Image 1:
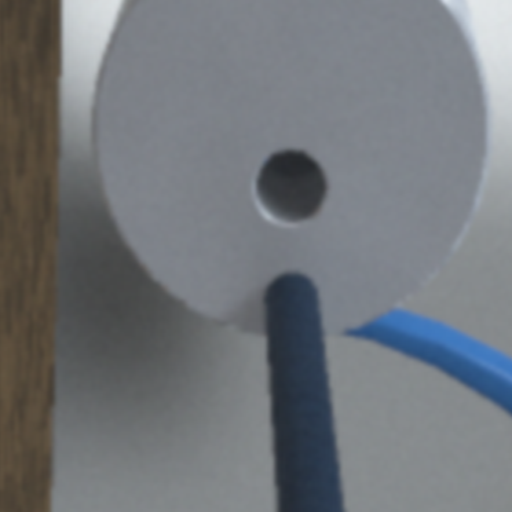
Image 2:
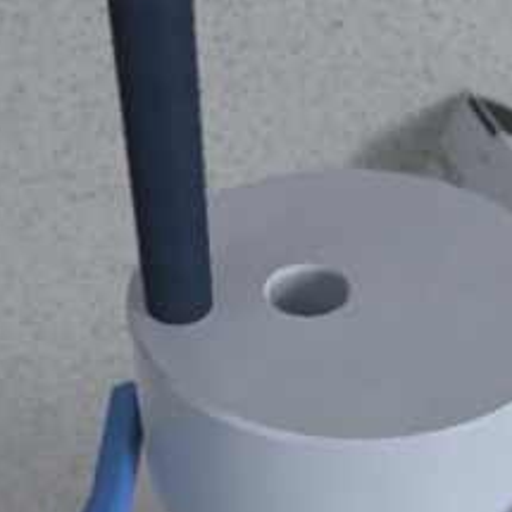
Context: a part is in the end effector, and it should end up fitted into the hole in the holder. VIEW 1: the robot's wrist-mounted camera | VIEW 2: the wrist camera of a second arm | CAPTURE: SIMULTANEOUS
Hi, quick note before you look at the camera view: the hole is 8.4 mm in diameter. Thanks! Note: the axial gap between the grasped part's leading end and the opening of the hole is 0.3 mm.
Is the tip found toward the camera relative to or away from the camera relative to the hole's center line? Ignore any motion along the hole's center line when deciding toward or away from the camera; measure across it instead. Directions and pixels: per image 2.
toward
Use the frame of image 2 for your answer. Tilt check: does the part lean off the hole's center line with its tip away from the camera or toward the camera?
away
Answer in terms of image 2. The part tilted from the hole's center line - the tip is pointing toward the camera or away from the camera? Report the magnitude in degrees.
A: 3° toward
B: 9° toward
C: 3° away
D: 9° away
C
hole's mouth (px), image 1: (290, 188)
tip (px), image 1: (291, 299)
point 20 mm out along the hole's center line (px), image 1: (287, 251)
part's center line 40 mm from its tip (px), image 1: (305, 448)
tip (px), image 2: (179, 302)
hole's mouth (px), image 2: (307, 289)
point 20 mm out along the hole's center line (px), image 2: (308, 110)
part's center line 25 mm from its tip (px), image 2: (157, 74)
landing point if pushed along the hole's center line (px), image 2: (179, 305)
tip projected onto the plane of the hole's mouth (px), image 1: (291, 298)
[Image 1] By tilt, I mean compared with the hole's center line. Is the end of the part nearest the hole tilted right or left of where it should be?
left
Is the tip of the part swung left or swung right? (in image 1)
It's swung left.
